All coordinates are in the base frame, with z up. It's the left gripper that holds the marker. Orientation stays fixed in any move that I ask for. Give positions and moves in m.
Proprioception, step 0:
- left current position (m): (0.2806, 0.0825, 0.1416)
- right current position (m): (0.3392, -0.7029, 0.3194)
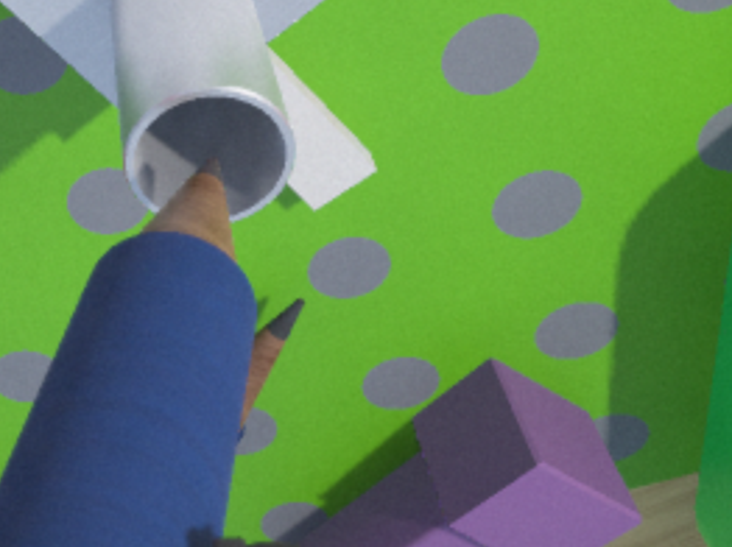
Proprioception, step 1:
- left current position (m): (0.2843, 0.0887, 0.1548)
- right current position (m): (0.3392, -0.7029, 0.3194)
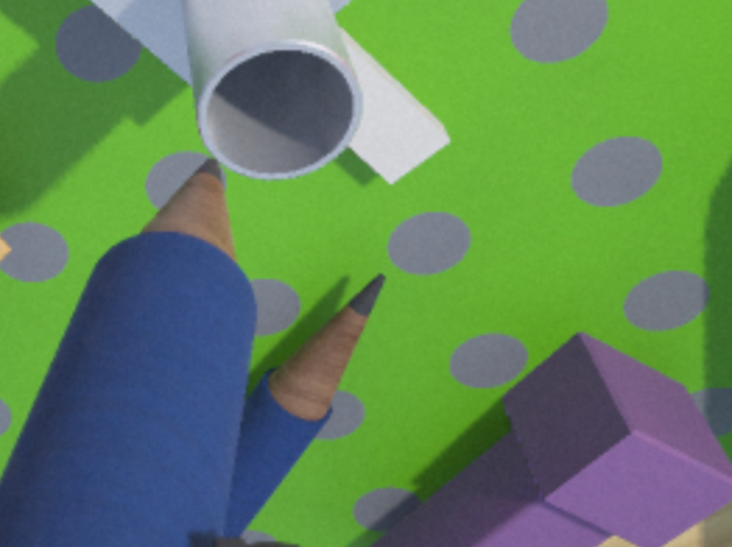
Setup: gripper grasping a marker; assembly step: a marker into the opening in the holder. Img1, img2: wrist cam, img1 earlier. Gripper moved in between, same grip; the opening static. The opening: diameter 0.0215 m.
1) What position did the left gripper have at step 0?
(0.2806, 0.0825, 0.1416)
